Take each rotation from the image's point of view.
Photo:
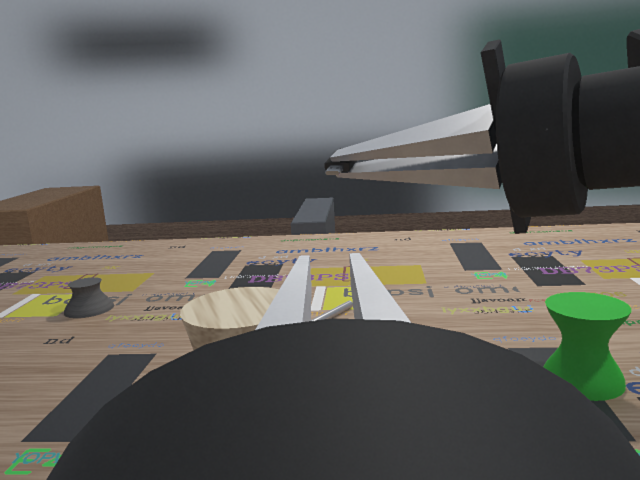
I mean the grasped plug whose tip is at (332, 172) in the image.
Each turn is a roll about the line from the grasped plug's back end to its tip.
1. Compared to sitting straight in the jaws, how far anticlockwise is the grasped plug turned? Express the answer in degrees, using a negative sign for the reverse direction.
-9
